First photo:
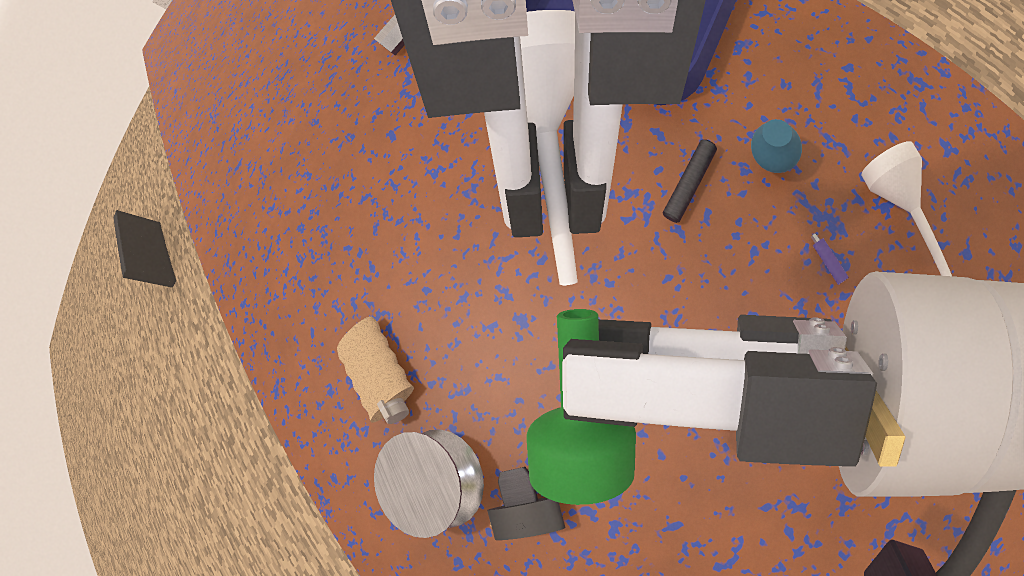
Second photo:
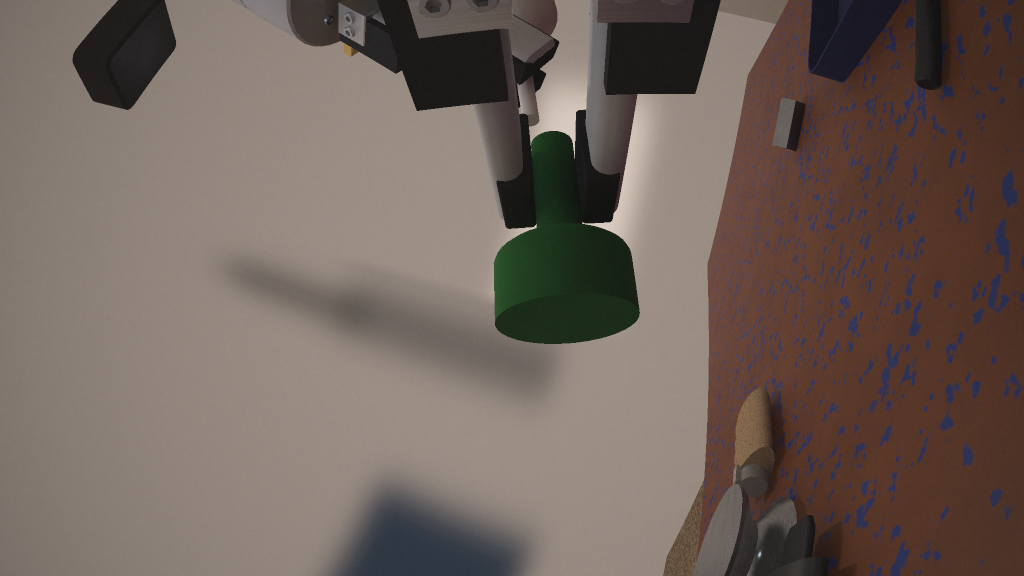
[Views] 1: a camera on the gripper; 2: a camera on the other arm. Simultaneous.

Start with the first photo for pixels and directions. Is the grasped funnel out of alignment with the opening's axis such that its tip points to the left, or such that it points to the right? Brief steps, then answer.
Tip at (568, 282)
50 mm back along its center line: (543, 124)
If it were straight, that would be at (558, 123)
The difference has a component of 14.8 px to the left
At about 3.29 px/mm, that's 14.8 / 3.29 = 4.5 mm
Its rear end leans asin(4.5 / 50) = 5° that way, so its tip points to the right
Answer: right

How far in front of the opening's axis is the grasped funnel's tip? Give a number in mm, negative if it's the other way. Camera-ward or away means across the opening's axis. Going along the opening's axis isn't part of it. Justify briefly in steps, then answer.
The first photo: tip at (568, 282), opening at (577, 314)
The second photo: tip at (531, 120), opening at (551, 143)
Let g be the gap along the axis, d the offset away from the first photo's camera, and s the offset to the right in the first photo
s ≈ -2.4 mm
In the first photo it looks 10.0 mm out along the axis: 0.96 g + 0.27 d = 10.0
In the second photo it looks -6.3 mm across the axis (right is positive): 0.95 d + 0.31 s = -6.3
Solving: g = 12.1 mm, d = -5.8 mm
Answer: 5.8

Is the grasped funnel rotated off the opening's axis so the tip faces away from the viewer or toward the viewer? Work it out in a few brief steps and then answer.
If it were straight, the grasped funnel would be seen about 78° from end-on
It's seen about 76° from end-on
Its rear end leans 78 - 76 = 2° toward the viewer, so its tip points away from the viewer
Answer: away

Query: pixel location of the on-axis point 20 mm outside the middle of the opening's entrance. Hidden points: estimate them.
(574, 254)

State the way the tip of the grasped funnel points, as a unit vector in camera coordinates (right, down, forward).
[0.17, 0.96, 0.24]

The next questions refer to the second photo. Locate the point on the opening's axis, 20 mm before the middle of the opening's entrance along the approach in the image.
(547, 101)

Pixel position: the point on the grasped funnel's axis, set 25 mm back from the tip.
(524, 77)

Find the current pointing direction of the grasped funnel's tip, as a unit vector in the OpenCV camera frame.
[0.08, 0.88, -0.46]

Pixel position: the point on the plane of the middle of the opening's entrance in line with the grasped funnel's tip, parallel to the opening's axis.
(533, 146)

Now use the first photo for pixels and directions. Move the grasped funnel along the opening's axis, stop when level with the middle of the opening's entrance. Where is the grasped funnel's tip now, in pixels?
(570, 319)
